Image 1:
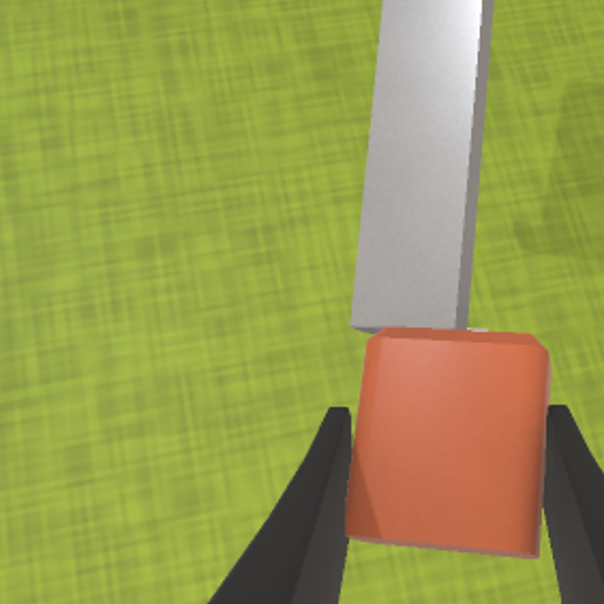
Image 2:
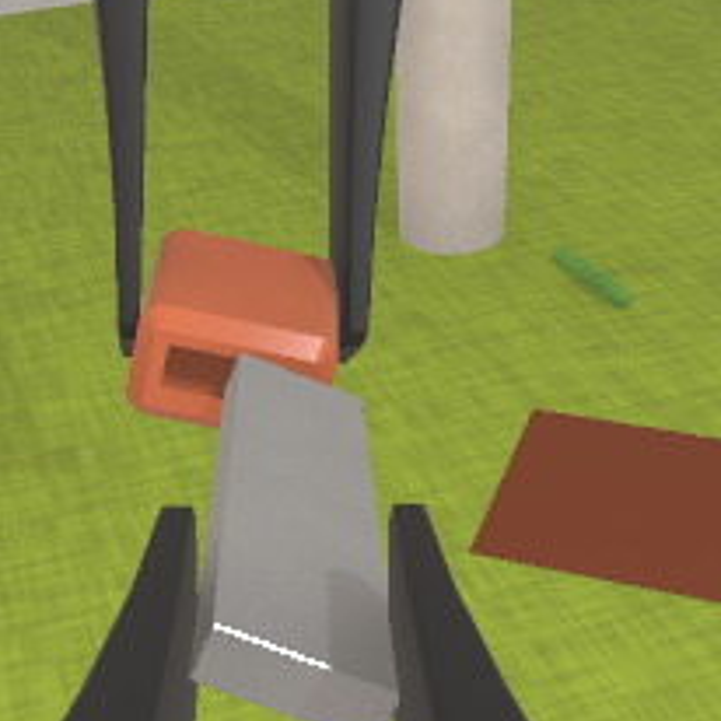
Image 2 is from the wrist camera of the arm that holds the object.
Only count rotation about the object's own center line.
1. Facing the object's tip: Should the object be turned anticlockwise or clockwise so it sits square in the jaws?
Clockwise
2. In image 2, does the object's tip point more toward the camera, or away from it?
Away
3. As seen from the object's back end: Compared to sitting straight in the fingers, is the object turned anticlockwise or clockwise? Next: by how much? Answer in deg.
23° clockwise
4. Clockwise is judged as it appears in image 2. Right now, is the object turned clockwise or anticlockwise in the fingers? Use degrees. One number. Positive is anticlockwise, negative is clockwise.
-23
